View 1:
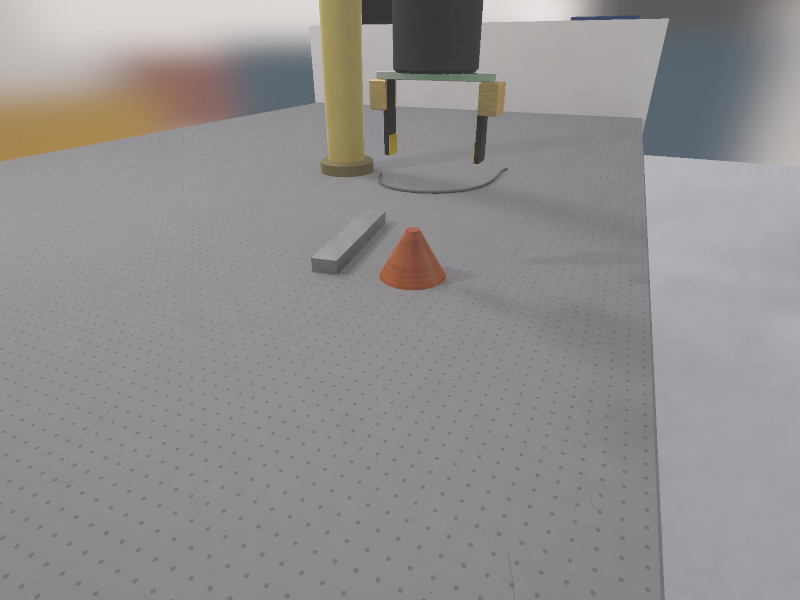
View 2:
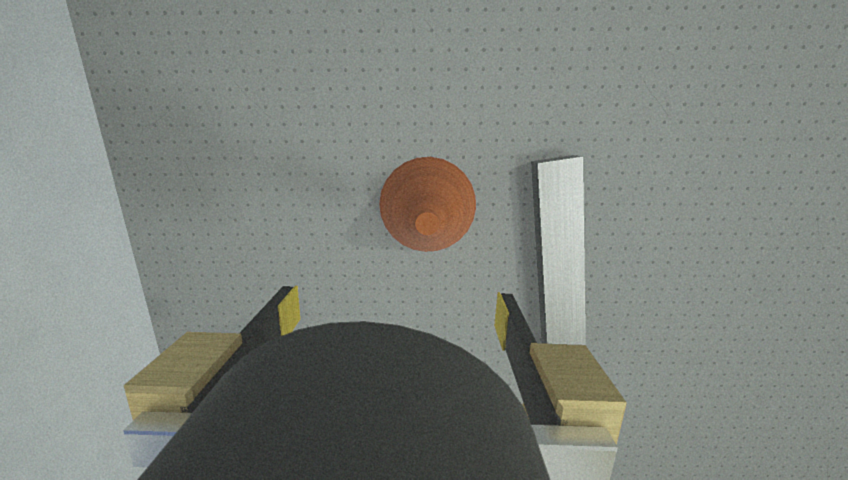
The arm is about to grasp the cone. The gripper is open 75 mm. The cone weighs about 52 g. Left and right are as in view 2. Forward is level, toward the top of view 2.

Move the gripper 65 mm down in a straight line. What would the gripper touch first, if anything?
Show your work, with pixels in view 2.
Path of the gripper's tip: [397, 305] to [407, 249]
Height above the table: 105 mm to 40 mm
Nothing is in the way.
Answer: Nothing
